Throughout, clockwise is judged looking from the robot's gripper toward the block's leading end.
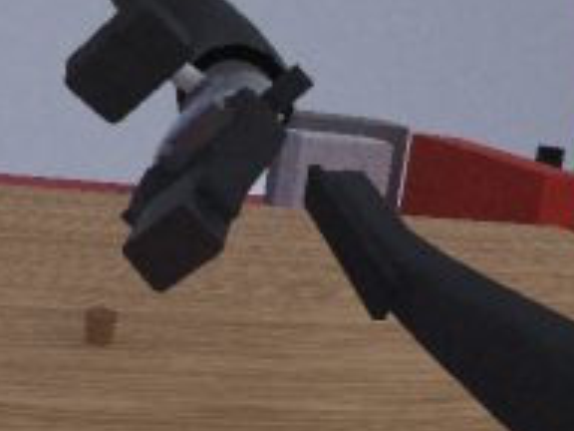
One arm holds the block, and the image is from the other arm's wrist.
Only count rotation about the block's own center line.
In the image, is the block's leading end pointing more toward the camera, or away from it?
toward
